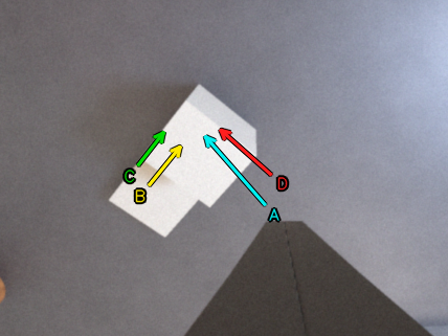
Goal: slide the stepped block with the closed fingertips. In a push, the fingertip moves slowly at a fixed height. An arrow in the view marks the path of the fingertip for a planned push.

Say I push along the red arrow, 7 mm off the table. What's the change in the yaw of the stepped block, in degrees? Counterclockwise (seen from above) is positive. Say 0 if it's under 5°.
30
